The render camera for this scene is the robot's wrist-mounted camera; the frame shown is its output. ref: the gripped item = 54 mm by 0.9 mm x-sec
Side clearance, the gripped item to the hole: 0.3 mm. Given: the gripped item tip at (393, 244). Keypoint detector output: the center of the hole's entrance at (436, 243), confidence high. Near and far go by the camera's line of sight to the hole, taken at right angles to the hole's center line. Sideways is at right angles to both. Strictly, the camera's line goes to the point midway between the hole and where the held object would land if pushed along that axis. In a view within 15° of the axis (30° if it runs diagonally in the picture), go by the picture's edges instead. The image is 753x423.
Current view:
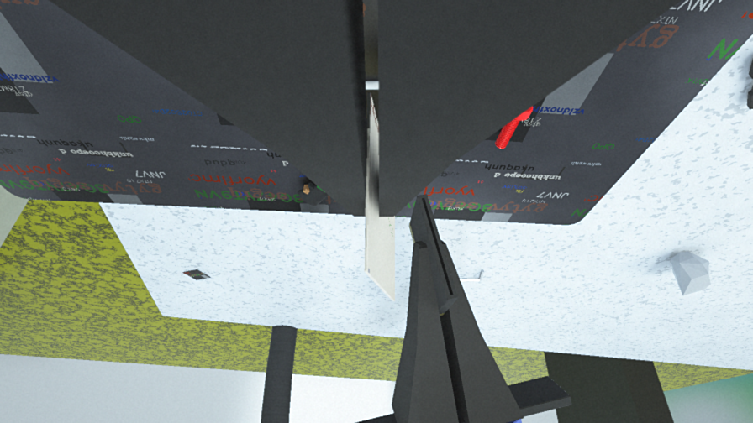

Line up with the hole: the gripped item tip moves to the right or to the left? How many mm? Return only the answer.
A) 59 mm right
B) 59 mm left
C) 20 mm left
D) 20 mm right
D
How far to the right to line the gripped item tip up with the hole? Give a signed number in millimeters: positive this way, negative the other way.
20
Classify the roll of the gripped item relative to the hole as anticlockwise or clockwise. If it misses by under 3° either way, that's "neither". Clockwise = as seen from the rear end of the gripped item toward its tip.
Clockwise
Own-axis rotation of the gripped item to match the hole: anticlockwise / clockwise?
Anticlockwise
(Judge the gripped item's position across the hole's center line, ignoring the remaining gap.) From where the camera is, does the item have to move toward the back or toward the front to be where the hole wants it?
back
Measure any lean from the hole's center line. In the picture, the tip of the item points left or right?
right
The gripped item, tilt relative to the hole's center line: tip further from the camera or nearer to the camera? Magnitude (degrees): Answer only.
Further, 10.9°
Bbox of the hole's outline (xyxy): [422, 199, 452, 293]
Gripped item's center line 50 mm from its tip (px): (382, 213)
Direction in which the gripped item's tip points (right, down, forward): [0.13, 0.30, 0.94]
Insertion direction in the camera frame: [-0.04, 0.43, 0.90]
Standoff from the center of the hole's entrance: 13 mm
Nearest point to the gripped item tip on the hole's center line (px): (441, 234)
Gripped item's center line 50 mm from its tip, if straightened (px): (404, 195)
